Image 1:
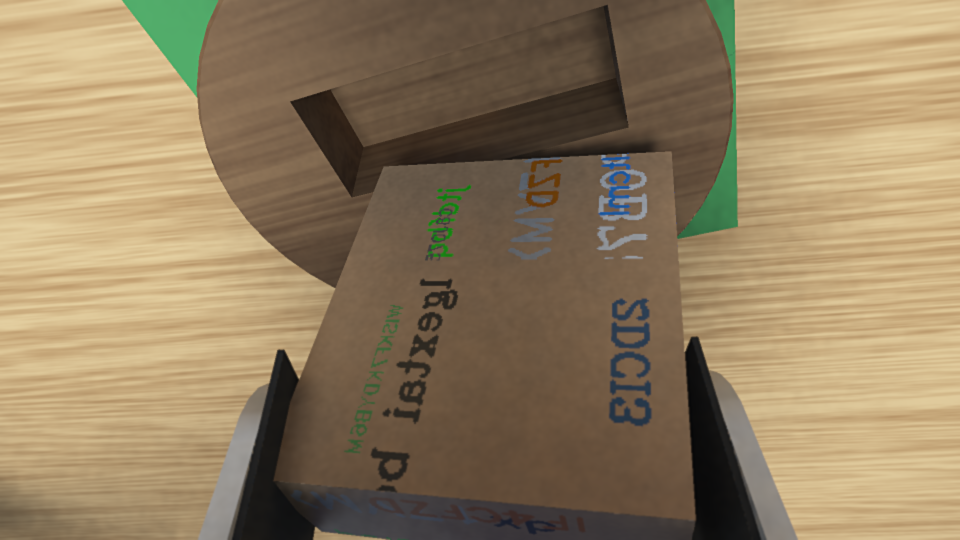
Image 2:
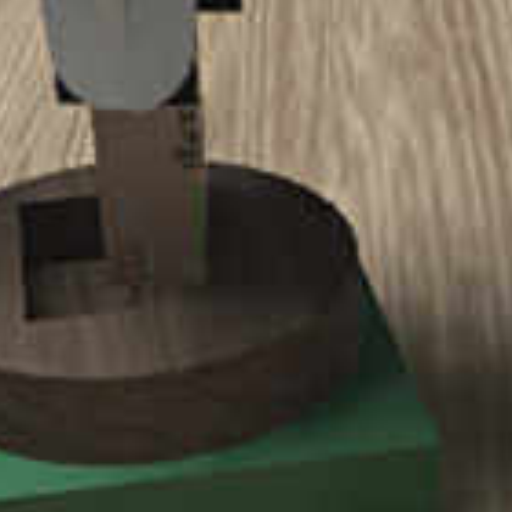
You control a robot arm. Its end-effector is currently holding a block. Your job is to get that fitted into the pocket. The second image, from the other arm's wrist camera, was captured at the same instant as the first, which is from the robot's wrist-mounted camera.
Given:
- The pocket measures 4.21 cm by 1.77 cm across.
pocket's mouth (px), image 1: (461,114)
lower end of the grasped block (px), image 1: (526,200)
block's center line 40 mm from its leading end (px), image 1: (484,464)
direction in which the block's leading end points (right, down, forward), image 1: [0.16, -0.76, 0.63]
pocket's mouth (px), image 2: (75,252)
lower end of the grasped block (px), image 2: (160,211)
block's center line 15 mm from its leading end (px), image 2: (153,135)
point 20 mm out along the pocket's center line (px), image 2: (63,141)
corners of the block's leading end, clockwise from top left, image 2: (118,149), (205,144), (207,282), (109,287)
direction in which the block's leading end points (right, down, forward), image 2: [0.06, 0.87, 0.49]
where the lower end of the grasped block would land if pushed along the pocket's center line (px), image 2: (161,229)
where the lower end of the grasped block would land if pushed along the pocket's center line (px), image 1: (525,186)
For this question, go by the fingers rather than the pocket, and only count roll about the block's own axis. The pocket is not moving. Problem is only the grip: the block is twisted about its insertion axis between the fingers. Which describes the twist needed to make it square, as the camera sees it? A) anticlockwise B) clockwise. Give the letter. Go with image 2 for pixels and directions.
B
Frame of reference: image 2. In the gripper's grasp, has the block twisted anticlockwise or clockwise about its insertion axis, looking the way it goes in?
Anticlockwise
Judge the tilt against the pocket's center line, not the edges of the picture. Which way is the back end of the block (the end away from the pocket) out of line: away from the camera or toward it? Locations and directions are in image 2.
Toward it
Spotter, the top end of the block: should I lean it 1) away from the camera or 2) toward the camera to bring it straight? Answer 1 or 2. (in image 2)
1
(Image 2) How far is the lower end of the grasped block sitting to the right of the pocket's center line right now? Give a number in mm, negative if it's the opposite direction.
15
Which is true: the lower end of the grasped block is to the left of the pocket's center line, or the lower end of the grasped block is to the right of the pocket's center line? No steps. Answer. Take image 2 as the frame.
right
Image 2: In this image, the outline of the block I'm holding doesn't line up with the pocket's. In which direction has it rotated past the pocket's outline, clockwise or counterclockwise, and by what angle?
Clockwise, 7°.
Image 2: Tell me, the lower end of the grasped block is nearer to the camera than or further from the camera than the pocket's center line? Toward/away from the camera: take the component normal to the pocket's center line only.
further
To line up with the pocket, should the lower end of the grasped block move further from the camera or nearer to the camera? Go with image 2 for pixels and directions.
nearer
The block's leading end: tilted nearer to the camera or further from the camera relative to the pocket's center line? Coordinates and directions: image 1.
nearer
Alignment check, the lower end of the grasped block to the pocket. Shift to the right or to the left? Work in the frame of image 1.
left
